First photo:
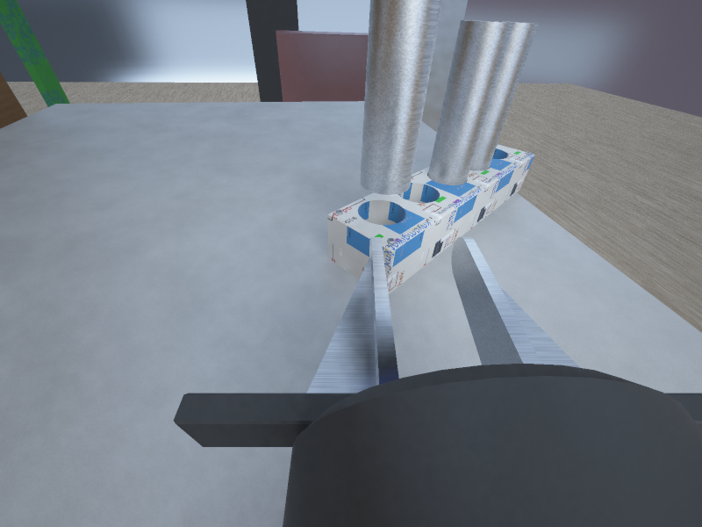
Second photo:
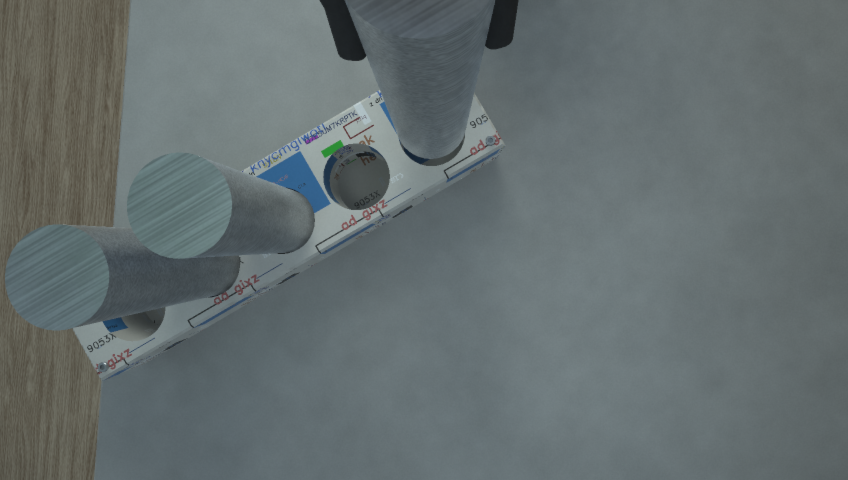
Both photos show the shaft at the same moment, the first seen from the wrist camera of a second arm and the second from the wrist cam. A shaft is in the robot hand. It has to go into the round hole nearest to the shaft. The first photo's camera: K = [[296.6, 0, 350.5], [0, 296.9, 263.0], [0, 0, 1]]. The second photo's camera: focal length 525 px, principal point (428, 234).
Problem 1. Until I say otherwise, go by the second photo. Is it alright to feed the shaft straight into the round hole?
Yes. It's lined up and straight, so slide it straight in.
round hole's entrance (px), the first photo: (381, 211)
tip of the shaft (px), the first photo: (384, 183)
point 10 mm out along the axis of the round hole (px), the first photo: (383, 198)
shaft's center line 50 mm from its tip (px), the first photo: (395, 93)
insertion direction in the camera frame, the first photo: [-0.04, 0.76, 0.65]
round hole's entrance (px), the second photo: (431, 132)
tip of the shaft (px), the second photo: (430, 123)
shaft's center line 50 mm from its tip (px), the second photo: (428, 91)
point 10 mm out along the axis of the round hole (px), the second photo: (431, 128)
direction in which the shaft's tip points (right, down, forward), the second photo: [0.02, 0.02, 1.00]
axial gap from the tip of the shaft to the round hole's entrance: 20.7 mm
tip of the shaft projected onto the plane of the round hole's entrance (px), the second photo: (431, 133)
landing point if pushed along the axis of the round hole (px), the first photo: (381, 211)
